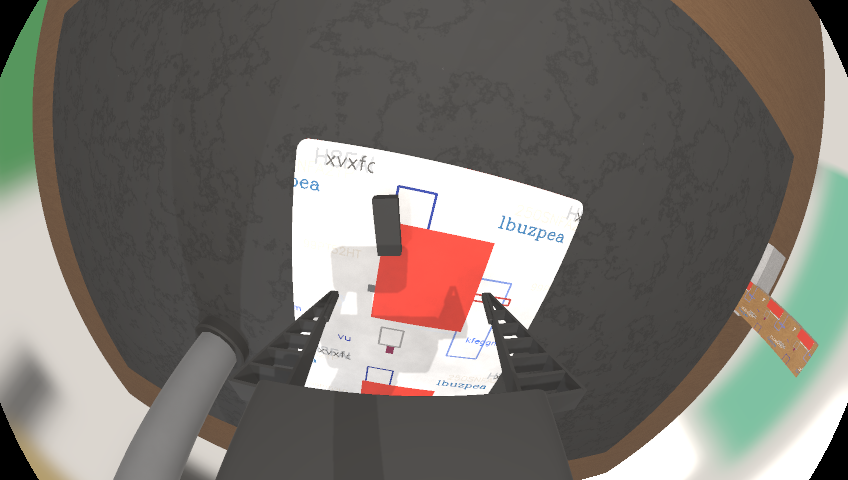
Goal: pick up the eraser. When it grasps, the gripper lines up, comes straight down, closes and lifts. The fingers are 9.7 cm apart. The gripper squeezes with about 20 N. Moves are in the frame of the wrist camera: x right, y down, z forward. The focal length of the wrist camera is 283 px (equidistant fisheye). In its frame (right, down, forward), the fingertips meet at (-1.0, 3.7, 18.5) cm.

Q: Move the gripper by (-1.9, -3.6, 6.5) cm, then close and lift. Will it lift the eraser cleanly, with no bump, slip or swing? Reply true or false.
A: true

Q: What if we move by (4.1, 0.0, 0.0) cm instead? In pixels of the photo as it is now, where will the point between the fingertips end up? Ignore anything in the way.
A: (470, 294)

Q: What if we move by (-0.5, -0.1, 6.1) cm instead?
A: (406, 280)
